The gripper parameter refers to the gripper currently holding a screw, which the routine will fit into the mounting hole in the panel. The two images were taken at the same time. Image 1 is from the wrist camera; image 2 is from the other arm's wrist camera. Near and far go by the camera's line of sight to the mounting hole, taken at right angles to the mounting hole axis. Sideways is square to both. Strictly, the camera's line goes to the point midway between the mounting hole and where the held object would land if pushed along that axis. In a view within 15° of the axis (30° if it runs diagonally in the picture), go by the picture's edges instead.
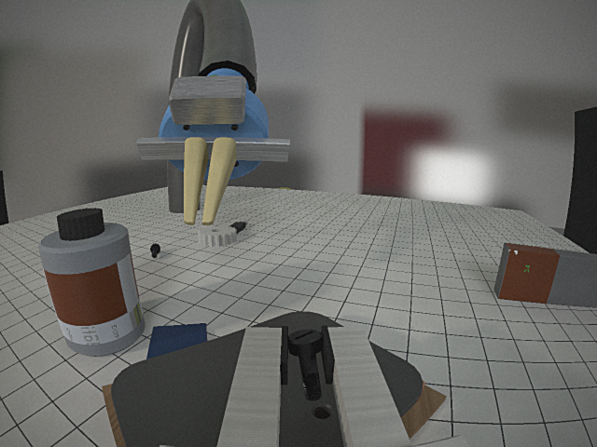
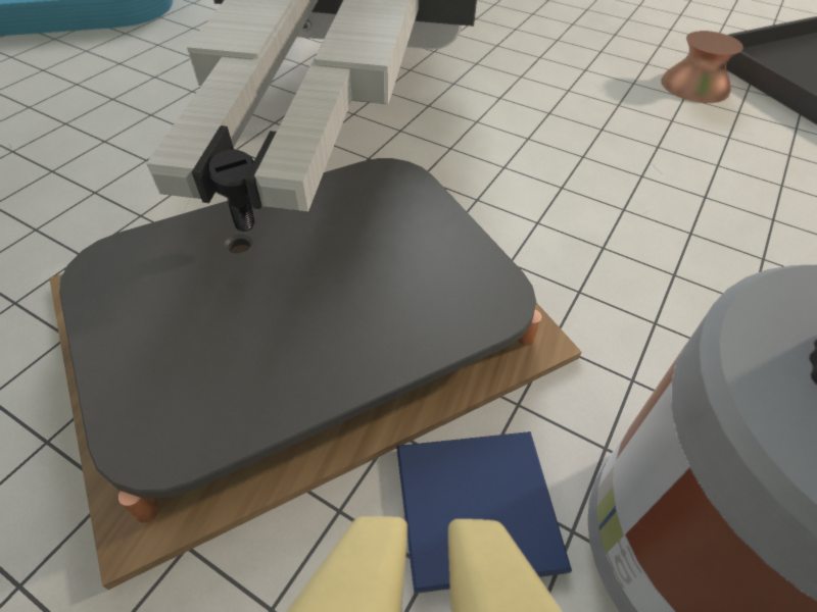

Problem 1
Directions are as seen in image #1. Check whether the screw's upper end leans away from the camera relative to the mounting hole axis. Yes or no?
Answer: yes

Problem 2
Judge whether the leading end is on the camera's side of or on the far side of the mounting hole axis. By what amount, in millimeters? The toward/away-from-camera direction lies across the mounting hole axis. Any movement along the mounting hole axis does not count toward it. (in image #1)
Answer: camera's side, 0.6 mm

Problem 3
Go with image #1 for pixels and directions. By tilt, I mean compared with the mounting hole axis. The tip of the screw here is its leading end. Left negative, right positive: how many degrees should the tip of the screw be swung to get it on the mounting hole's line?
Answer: -10°

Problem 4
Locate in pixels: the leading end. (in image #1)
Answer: [313, 396]

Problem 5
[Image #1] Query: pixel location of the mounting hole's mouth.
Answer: [322, 410]

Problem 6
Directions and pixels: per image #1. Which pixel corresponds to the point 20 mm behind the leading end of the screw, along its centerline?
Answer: [306, 347]

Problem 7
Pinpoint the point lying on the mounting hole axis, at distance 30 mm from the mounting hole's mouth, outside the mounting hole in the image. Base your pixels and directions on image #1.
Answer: [328, 350]

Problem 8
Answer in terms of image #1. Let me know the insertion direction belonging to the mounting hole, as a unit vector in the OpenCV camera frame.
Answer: [-0.01, 0.97, 0.24]

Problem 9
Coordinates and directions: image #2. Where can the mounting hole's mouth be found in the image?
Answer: [238, 243]

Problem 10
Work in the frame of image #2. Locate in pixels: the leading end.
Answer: [244, 223]

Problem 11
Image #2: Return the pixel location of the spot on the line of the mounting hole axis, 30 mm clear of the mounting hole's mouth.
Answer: [213, 156]

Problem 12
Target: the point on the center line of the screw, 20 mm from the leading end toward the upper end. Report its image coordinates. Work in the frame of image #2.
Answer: [233, 178]

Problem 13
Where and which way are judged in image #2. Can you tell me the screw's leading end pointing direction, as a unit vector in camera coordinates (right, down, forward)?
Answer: [-0.13, 0.43, 0.89]

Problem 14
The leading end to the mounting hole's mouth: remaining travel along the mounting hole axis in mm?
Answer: 8.4 mm

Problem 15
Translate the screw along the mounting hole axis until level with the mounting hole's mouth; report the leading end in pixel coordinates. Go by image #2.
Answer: [250, 245]

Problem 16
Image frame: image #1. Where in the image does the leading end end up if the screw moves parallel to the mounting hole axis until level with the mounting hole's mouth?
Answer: [312, 411]

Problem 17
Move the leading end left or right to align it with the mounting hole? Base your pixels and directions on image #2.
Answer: left

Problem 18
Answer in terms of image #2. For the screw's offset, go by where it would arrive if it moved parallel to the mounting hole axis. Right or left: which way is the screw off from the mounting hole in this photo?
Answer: It's off to the right.
